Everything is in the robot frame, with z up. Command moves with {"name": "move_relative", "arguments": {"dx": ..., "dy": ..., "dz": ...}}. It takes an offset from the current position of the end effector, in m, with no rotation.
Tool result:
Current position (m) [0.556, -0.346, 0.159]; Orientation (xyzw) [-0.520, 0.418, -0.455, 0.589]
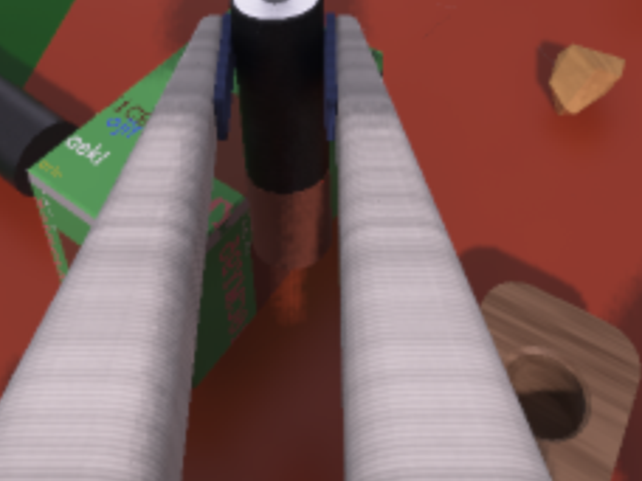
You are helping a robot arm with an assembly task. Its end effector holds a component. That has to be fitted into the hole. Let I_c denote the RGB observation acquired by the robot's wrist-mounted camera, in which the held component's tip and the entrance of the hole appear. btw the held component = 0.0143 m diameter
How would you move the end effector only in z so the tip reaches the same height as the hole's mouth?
{"name": "move_relative", "arguments": {"dx": 0.000, "dy": 0.000, "dz": -0.027}}
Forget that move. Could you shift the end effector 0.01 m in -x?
{"name": "move_relative", "arguments": {"dx": -0.010, "dy": 0.000, "dz": 0.000}}
